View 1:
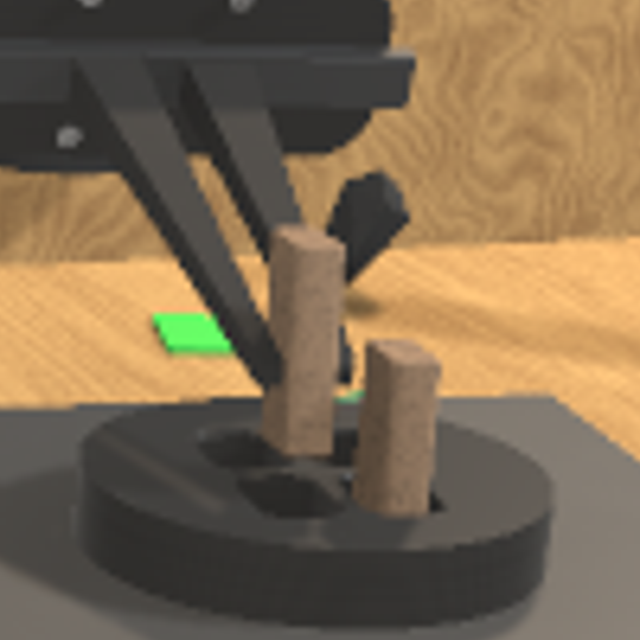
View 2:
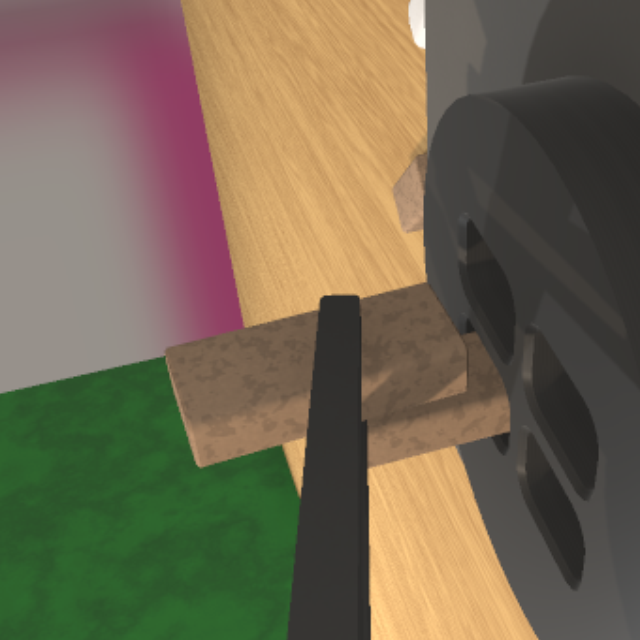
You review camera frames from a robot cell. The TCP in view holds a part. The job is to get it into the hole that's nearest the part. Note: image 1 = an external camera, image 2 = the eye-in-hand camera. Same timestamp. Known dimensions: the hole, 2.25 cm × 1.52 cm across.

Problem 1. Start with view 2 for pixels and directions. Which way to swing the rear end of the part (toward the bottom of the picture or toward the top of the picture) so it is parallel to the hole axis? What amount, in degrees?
2 degrees up

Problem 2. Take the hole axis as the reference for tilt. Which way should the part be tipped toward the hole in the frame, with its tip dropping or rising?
dropping

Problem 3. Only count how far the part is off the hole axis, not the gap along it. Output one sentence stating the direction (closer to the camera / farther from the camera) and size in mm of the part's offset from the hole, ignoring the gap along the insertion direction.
The part is 2 mm closer to the camera.

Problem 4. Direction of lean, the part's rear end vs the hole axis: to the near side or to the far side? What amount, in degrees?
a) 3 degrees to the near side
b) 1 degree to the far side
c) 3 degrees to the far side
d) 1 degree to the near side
a

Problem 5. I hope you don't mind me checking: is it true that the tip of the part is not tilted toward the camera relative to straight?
Yes
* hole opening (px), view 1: (288, 496)
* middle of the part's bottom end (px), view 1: (295, 445)
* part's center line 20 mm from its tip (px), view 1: (301, 343)
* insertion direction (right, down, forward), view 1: [-0.07, 0.95, 0.30]
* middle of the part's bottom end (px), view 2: (447, 335)
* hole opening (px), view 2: (484, 287)
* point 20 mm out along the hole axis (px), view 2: (360, 316)
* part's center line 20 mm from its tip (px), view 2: (320, 369)
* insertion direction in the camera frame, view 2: [0.95, -0.23, 0.23]
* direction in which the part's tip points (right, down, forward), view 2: [0.93, -0.26, 0.27]
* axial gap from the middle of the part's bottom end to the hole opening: 8 mm
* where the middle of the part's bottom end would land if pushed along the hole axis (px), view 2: (497, 323)
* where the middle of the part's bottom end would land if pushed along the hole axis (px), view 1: (292, 486)
